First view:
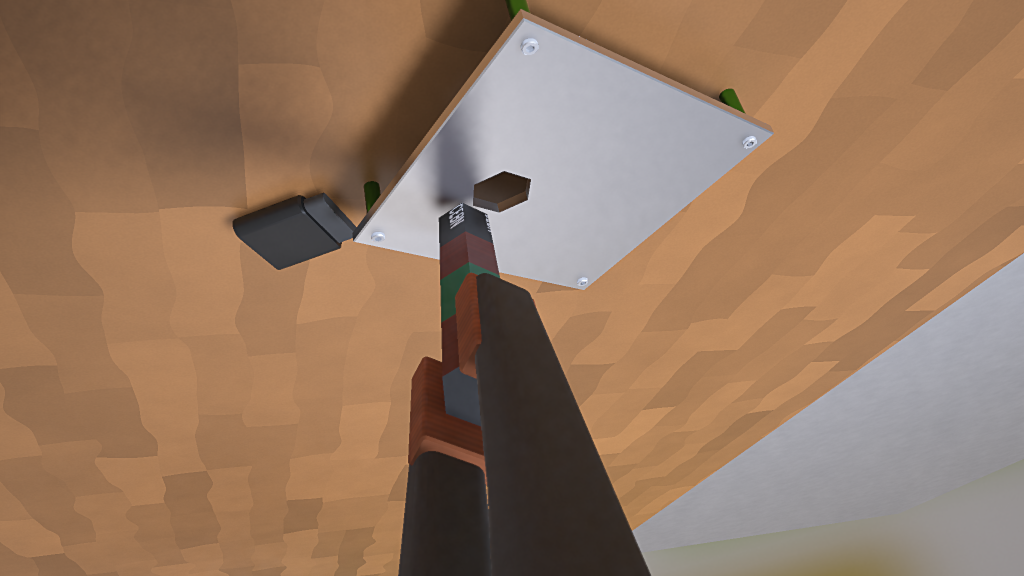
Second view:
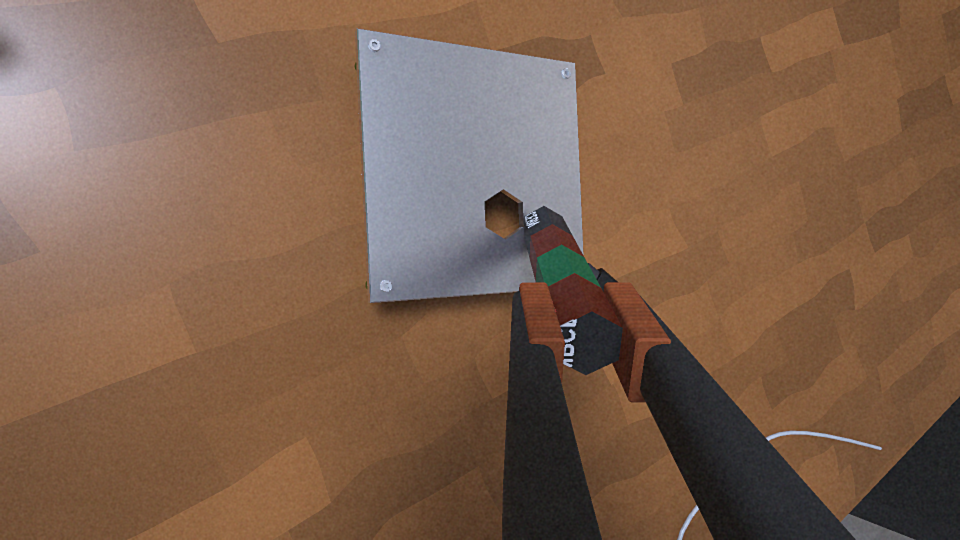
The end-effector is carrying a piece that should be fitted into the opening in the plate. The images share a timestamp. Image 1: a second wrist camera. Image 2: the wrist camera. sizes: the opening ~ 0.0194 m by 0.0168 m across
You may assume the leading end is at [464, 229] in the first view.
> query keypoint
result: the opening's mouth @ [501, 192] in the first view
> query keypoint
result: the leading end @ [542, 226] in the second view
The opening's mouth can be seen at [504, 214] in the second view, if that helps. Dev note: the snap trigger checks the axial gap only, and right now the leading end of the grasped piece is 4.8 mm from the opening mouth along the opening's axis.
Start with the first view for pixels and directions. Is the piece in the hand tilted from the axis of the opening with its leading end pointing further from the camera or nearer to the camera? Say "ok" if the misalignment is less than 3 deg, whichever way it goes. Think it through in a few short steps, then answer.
If it were straight, the piece would be seen about 55° from end-on
It's seen about 21° from end-on
Its back end leans 55 - 21 = 34° nearer to the camera, so its leading end points further from the camera
So: Further
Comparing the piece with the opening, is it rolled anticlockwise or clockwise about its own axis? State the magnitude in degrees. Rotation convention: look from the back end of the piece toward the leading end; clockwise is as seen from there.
2 deg anticlockwise
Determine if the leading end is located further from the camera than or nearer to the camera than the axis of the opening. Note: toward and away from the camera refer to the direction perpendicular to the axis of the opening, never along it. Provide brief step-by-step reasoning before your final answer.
The first view: leading end at [464, 229], opening at [501, 192]
The second view: leading end at [542, 226], opening at [504, 214]
Let g be the gap along the axis, d the offset away from the first view's camera, and s the offset to the right in the first view
s ≈ -13.1 mm
In the first view it looks 8.0 mm out along the axis: 0.79 g + 0.61 d + 0.02 s = 8.0
In the second view it looks 7.9 mm across the axis (down is positive): -0.49 d - 0.87 s = 7.9
Solving: g = 4.9 mm, d = 7.1 mm
So: Further
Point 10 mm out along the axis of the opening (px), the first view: [508, 219]
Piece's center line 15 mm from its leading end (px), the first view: [466, 248]
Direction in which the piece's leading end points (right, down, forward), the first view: [-0.10, -0.42, 0.90]
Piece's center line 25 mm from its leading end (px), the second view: [551, 248]
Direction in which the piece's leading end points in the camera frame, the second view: [0.00, -0.38, 0.92]
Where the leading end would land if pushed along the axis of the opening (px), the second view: [536, 227]
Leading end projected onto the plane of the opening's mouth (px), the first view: [461, 216]
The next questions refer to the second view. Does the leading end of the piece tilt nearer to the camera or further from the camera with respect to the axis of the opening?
Further
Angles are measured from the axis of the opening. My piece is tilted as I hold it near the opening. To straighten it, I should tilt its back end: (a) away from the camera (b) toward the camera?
a
